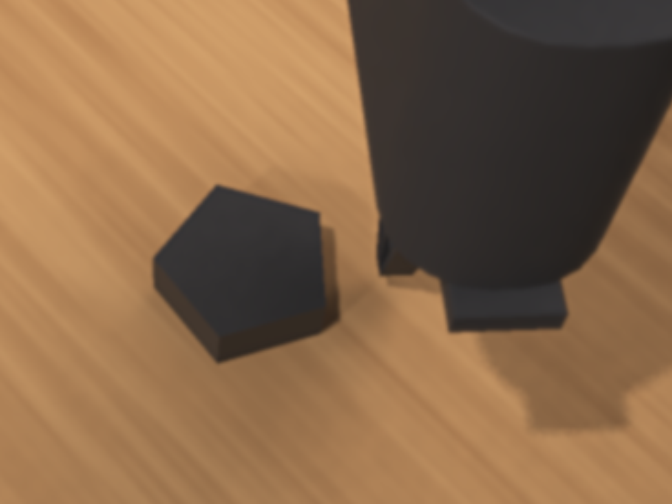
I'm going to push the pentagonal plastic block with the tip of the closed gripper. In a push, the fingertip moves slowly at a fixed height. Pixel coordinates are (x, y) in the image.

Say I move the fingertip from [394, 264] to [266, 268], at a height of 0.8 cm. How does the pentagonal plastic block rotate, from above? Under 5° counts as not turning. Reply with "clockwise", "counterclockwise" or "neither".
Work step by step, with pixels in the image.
In the image, it goes mostly left.
The center of mass is at [245, 272].
The push's line passes through the center of mass.
Pushing left, through the center of mass, slides it with almost no turn.
Answer: neither
